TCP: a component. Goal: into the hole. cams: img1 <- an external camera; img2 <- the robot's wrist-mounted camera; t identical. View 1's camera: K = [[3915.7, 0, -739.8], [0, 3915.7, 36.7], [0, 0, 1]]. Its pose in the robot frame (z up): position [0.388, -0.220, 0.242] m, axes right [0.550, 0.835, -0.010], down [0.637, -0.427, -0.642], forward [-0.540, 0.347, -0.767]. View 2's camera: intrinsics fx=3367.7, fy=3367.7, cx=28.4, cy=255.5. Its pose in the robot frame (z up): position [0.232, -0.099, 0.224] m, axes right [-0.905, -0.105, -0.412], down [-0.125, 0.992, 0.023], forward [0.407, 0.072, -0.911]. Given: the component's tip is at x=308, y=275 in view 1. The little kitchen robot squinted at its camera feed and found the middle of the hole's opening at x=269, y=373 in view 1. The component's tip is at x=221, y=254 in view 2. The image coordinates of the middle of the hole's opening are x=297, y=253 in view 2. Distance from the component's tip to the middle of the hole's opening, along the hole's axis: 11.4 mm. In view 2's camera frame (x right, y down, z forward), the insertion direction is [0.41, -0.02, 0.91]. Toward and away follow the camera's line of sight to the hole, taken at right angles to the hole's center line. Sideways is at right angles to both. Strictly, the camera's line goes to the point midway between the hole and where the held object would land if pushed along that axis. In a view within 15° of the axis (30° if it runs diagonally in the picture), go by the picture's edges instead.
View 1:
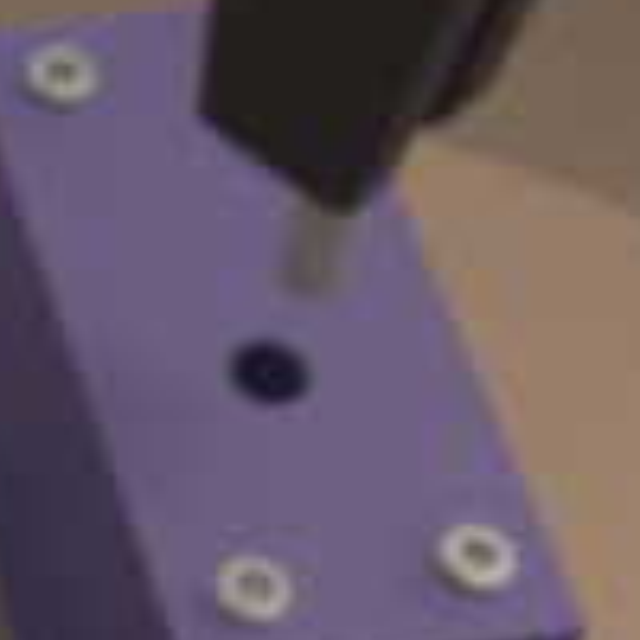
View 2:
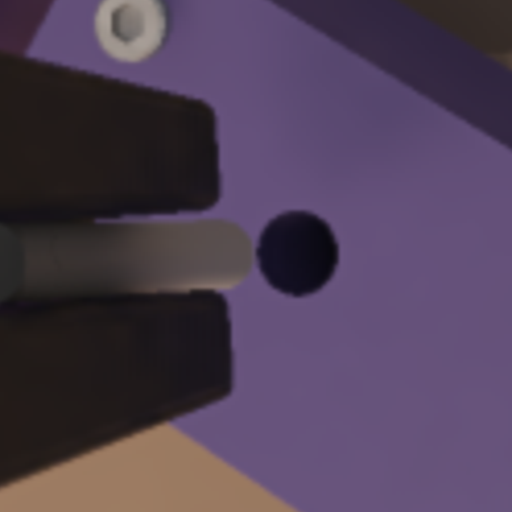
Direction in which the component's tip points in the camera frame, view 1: [0.02, 0.64, 0.77]
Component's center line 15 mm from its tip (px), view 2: x=119, y=258
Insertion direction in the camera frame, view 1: [0.01, 0.64, 0.77]
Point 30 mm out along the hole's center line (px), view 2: x=102, y=265
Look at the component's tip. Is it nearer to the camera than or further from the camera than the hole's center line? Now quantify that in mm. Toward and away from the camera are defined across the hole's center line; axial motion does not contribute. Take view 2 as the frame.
0.5 mm further
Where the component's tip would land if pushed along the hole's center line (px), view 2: x=289, y=250
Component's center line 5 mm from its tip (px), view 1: x=323, y=227
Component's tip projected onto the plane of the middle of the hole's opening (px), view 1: x=273, y=379
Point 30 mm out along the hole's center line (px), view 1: x=364, y=80
